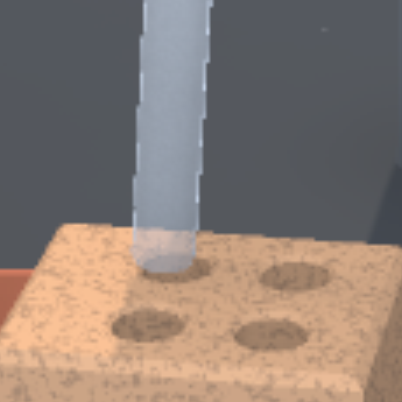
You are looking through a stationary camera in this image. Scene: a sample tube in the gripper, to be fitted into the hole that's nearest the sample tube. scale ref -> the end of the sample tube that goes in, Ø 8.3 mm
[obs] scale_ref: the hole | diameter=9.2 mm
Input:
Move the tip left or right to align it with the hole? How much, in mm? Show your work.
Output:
Tip at (163, 258), hole at (175, 264)
Gap along the axis ≈ 1.9 mm
Pushed straight in, it lands at (163, 272)
Its miss has a component of 12.2 px left
Scale that way ≈ 7.65 px/mm
Offset = 12.2 / 7.65 = 1.6 mm
Answer: right, 1.6 mm
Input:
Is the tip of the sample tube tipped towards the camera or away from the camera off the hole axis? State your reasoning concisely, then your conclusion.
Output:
Tip at (163, 258)
30 mm back along its center line: (174, 51)
If it were straight, that would be at (153, 46)
The difference has a component of 4.8 px towards the camera
At about 3.16 px/mm, that's 4.8 / 3.16 = 1.5 mm
Its tail end leans asin(1.5 / 30) = 3° that way, so its tip points away from the camera
Answer: away
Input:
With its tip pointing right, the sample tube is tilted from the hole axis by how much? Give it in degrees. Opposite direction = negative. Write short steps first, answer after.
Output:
Tip at (163, 258)
30 mm back along its center line: (174, 51)
If it were straight, that would be at (153, 46)
The difference has a component of 21.0 px right
At about 7.98 px/mm, that's 21.0 / 7.98 = 2.6 mm
Its tail end leans asin(2.6 / 30) = 5° that way, so its tip points left
Answer: -5
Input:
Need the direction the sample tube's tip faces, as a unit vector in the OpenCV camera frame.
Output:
[-0.07, 0.86, 0.51]
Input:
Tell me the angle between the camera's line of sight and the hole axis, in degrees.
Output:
63°
